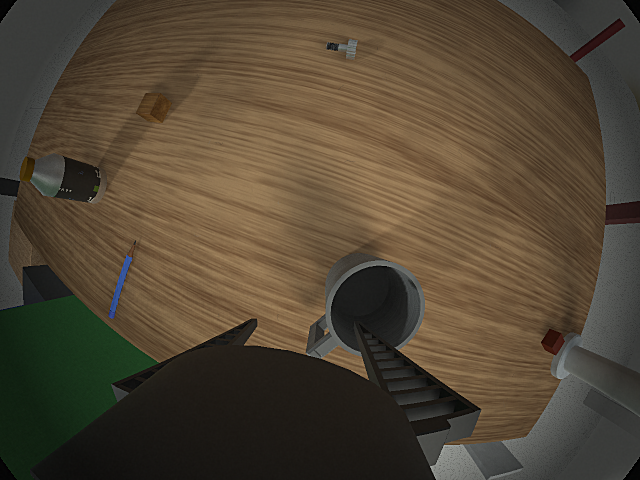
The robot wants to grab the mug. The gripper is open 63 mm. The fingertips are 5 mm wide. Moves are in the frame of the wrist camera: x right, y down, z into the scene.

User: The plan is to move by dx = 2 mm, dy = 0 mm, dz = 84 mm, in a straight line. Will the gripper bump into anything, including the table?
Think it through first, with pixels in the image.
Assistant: Path of the gripper's tip: [304, 324] to [311, 295]
Height above the table: 106 mm to 22 mm
Nothing is in the way.
Answer: No.

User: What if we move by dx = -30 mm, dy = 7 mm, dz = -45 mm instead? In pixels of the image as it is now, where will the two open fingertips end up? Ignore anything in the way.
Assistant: [186, 354] and [303, 369]

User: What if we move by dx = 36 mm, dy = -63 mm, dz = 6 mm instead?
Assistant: [312, 225] and [407, 226]

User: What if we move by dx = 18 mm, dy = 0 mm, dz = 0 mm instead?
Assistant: [283, 323] and [380, 323]

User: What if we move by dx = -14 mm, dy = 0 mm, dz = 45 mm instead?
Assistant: [254, 304] and [329, 306]
